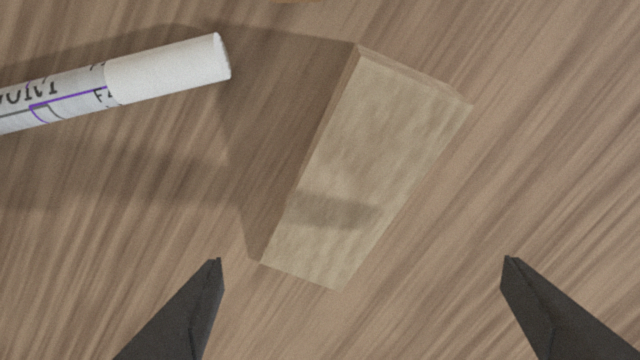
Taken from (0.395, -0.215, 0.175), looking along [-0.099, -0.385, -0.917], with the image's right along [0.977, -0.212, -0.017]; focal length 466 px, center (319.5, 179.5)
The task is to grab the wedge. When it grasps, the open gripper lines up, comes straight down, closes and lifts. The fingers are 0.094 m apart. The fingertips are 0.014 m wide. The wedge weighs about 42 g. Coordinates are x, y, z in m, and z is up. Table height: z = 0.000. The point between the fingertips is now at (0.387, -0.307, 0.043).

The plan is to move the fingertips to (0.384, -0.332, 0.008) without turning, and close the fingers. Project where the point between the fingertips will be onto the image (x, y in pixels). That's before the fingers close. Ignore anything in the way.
(360, 276)

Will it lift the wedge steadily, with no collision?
No
